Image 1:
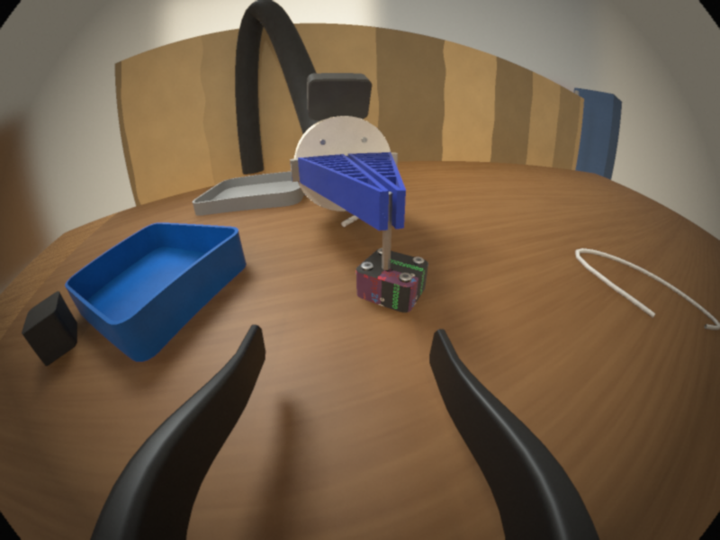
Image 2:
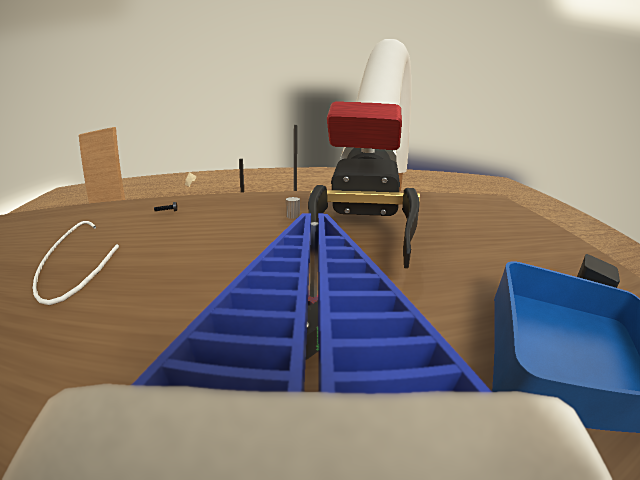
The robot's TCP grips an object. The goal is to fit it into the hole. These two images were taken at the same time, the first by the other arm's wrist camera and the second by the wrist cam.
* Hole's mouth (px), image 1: x=388, y=269
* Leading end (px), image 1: x=385, y=268
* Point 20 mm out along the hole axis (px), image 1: x=390, y=234
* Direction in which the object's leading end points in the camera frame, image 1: [0.02, 0.85, 0.53]
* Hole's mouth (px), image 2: x=307, y=303
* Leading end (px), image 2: x=313, y=295
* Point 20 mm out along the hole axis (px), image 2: x=308, y=269
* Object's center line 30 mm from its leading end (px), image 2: x=314, y=242
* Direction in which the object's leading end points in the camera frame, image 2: [-0.02, 0.91, 0.42]
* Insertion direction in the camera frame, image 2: [-0.02, 0.91, 0.42]
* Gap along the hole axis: 3.0 mm
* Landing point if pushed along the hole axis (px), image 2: x=313, y=300
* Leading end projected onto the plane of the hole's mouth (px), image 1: x=385, y=273
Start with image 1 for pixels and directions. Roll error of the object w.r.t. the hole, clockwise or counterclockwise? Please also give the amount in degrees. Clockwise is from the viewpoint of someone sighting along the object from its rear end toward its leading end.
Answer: Hard to tell from this view: probably between 2° clockwise and 42° counterclockwise. I'd look again from closer, or from another side.
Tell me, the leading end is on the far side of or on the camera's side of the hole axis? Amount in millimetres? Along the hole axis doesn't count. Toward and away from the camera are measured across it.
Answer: Camera's side, 3.5 mm
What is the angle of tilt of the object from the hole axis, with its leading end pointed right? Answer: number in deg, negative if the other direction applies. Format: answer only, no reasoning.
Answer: 0
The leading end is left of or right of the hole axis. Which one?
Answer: Left
